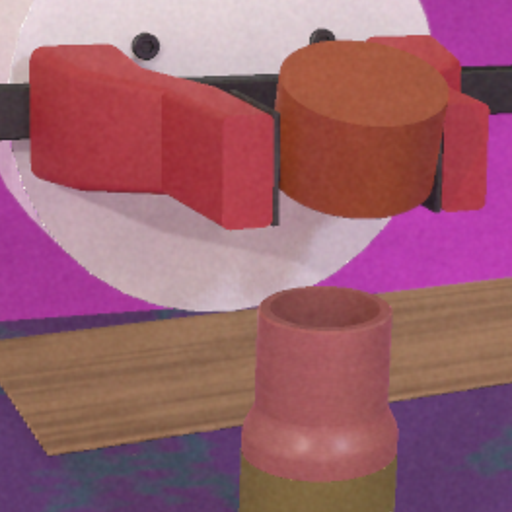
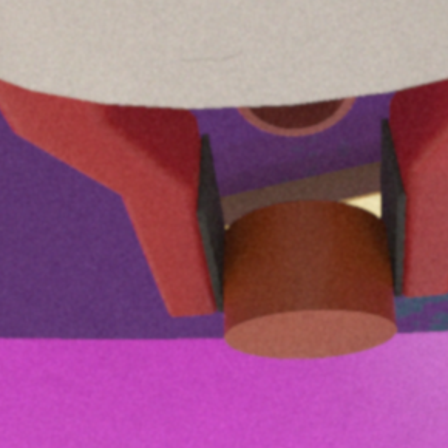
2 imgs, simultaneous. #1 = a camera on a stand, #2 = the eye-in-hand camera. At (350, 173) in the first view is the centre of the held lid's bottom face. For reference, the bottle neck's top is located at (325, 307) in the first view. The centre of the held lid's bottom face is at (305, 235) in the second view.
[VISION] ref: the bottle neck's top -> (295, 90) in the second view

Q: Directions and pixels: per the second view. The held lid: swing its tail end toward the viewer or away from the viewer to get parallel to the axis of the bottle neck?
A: Toward
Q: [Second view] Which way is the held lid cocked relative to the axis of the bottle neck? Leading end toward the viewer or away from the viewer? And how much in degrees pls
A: 17 deg toward
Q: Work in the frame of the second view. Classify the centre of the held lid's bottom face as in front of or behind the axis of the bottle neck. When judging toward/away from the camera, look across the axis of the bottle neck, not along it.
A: Behind
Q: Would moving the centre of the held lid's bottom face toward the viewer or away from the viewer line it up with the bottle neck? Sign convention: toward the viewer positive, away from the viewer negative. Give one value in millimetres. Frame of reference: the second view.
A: 9.1
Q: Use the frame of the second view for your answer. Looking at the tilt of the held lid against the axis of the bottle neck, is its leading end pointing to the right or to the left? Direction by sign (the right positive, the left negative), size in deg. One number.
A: 1
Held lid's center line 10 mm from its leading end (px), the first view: (359, 120)
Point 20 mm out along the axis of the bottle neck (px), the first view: (330, 194)
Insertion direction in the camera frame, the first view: [-0.08, 0.97, 0.25]
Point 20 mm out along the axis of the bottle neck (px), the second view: (301, 168)
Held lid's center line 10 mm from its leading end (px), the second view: (308, 293)
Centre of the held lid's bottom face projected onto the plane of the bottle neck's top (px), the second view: (296, 128)
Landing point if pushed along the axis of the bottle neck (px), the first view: (344, 326)
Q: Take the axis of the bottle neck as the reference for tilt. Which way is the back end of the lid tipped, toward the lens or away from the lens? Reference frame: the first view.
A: Toward the lens
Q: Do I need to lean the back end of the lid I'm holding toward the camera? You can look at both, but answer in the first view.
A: No.
